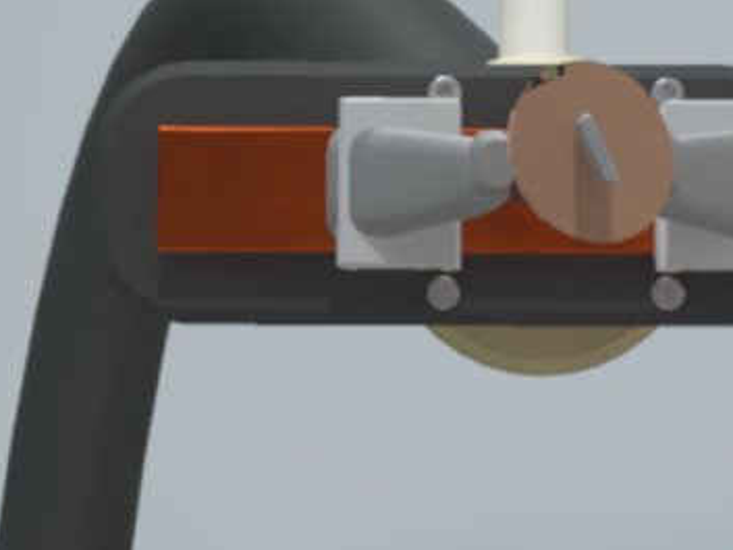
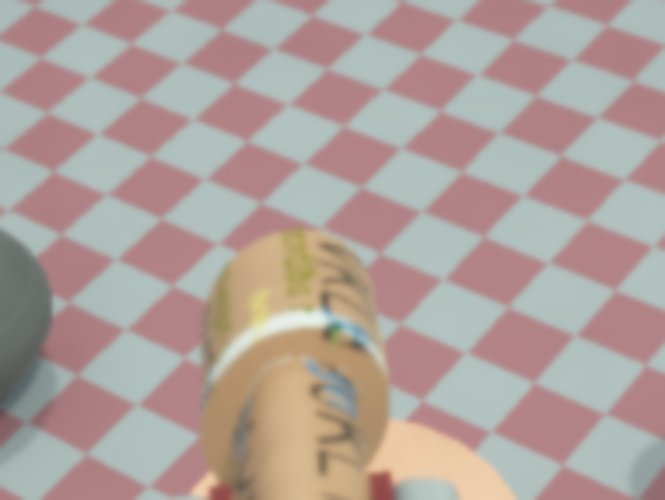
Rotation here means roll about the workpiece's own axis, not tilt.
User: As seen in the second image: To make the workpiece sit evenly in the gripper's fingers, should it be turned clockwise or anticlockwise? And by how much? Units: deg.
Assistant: 25° anticlockwise
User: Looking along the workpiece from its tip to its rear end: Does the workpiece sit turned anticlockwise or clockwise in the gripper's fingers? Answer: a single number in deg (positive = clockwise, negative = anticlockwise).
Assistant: -25
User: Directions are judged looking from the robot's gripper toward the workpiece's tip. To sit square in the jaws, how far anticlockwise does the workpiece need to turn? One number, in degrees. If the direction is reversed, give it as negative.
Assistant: 25
